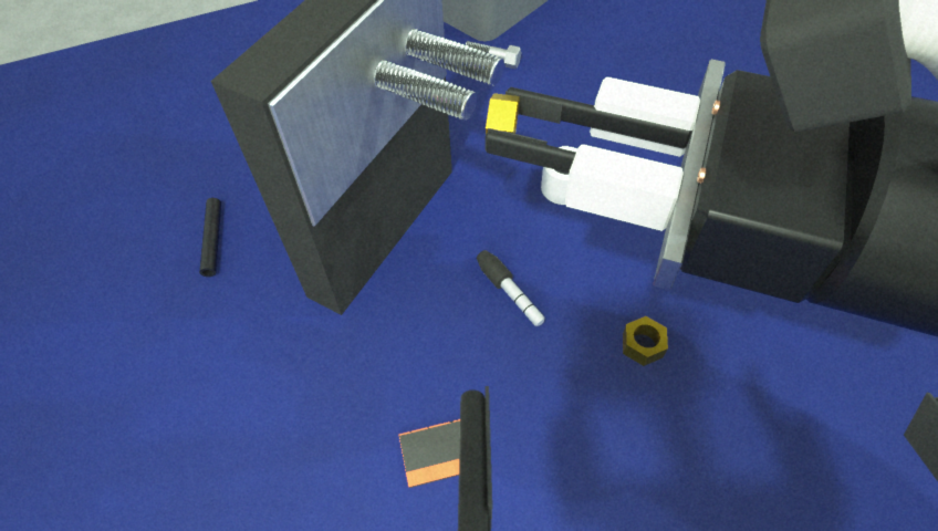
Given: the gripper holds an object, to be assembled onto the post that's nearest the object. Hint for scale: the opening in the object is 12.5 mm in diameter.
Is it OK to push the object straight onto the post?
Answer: Not yet. Tilt the object's rear end 13 degrees toward the bottom of the picture and 15 degrees toward the viewer, pivoting on its leading end. Move the object 2.7 mm toward the top of the picture and 3.2 mm away from the viewer. Then guide it straight on.
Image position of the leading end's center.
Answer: (489, 121)
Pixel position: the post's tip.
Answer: (470, 106)
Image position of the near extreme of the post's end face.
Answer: (464, 104)
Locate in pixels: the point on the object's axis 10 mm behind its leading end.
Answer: (514, 124)
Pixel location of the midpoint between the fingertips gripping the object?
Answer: (496, 118)
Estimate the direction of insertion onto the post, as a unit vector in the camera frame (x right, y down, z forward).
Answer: [-0.87, -0.40, 0.29]
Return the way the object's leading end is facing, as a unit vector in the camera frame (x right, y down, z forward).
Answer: [-0.98, -0.14, 0.10]
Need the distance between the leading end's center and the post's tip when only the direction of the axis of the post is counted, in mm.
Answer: 10.8
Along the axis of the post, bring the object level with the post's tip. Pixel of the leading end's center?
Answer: (464, 112)
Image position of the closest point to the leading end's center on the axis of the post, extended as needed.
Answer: (494, 115)
